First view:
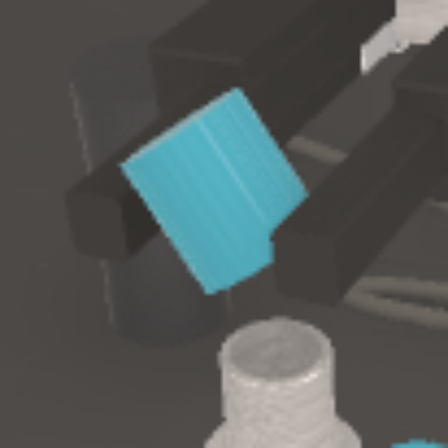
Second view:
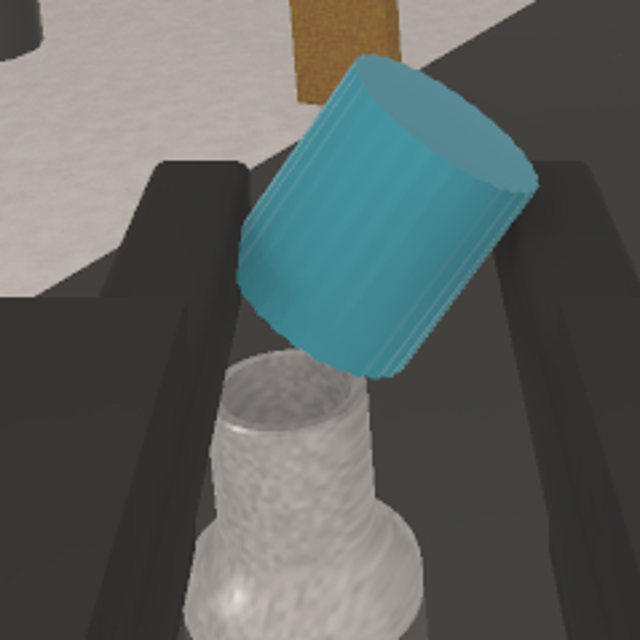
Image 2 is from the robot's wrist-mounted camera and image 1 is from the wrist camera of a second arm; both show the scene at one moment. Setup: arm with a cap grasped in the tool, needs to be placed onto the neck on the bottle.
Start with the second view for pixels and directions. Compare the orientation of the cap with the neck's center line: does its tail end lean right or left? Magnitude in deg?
Right, 36°

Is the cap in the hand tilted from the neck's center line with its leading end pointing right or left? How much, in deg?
Left, 36°

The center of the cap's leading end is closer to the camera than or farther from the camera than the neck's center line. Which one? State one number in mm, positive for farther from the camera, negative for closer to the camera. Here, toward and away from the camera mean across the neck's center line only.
-7.1

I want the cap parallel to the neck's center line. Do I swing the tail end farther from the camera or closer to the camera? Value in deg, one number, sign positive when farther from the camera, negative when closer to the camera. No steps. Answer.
7

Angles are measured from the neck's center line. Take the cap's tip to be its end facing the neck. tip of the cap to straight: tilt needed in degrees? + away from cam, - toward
-7°
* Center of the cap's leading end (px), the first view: [264, 253]
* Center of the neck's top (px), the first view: [276, 350]
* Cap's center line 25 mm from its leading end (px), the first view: [181, 129]
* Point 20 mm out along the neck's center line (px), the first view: [270, 251]
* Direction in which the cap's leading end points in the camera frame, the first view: [0.53, 0.82, 0.19]
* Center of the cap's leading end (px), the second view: [318, 301]
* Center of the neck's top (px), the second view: [286, 388]
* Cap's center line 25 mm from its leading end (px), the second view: [445, 124]
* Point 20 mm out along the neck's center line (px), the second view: [272, 231]
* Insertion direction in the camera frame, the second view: [0.06, 0.97, 0.24]
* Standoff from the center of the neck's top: 14.3 mm
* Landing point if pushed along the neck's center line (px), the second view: [327, 416]
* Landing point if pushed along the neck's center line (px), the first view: [268, 322]

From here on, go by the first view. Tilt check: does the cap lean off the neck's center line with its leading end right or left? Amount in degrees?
Right, 30°
